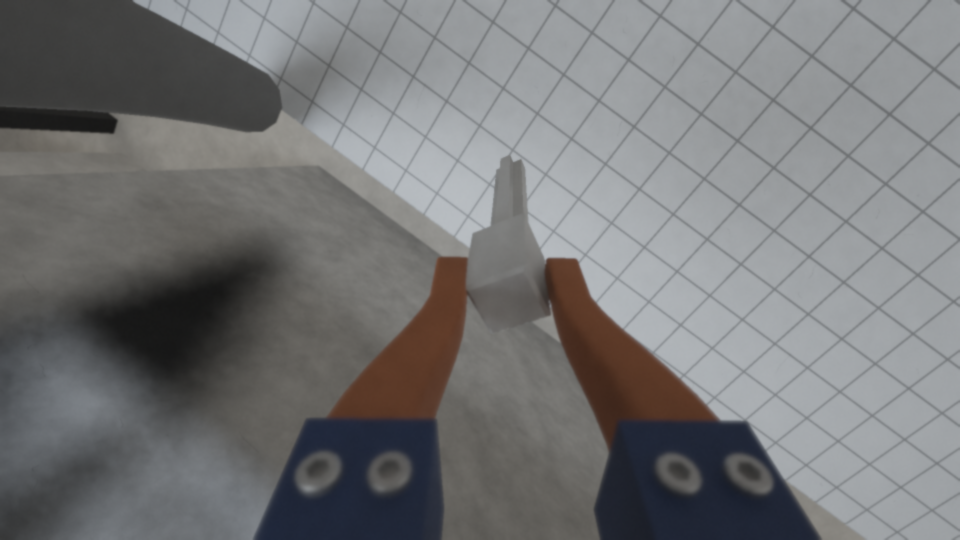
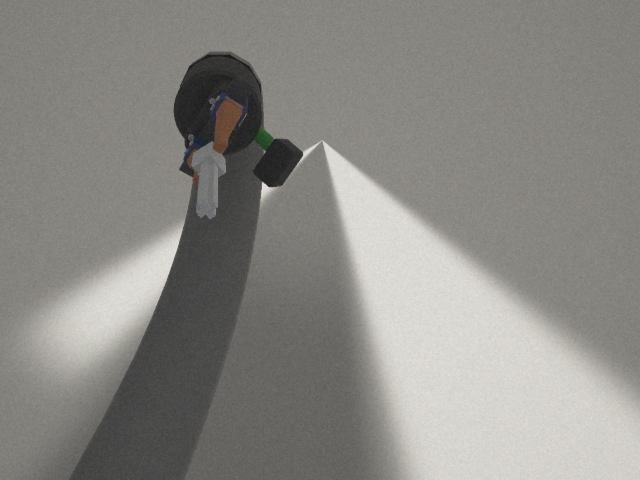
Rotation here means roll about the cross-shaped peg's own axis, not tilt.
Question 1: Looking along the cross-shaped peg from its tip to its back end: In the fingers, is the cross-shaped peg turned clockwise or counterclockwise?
clockwise

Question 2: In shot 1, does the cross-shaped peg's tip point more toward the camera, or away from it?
away

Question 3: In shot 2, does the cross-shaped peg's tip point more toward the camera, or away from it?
toward
